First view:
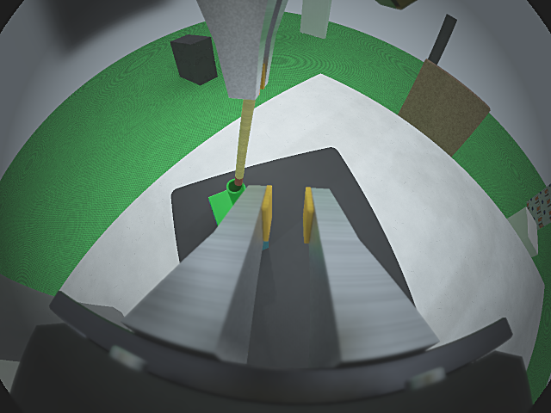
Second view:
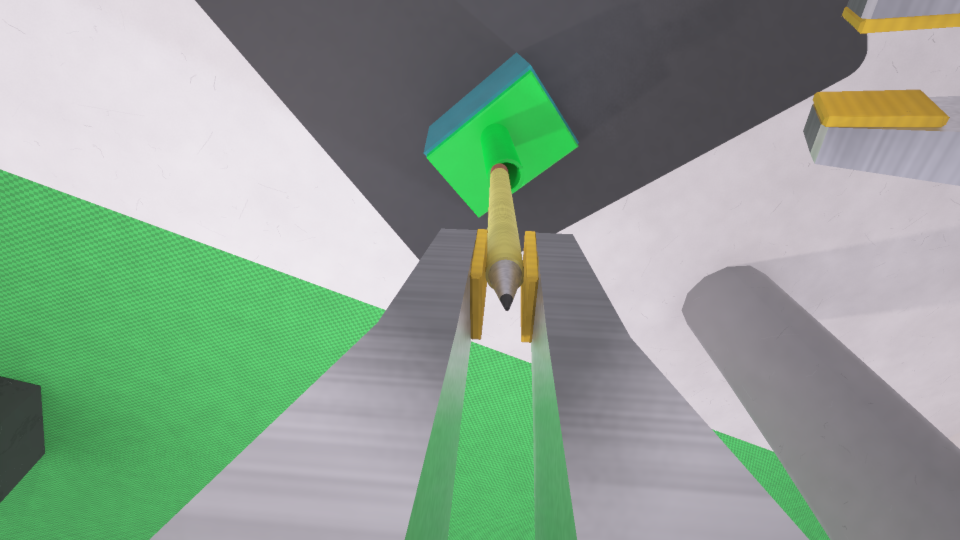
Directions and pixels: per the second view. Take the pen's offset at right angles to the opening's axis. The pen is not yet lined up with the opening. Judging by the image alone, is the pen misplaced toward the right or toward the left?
Toward the left

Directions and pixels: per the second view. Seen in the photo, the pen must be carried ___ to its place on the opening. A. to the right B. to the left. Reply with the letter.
A

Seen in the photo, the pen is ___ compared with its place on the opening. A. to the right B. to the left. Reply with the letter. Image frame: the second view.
B

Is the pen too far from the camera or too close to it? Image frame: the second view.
Too close to the camera, by 3.3 mm.

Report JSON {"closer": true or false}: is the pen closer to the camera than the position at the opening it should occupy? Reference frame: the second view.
{"closer": true}

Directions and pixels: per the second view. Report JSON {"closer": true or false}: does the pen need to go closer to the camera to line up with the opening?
{"closer": false}

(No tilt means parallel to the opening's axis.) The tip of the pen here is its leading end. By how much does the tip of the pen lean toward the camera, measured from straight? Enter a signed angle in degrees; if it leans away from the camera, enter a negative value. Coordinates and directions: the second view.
-11°

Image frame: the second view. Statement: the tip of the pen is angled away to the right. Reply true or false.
true
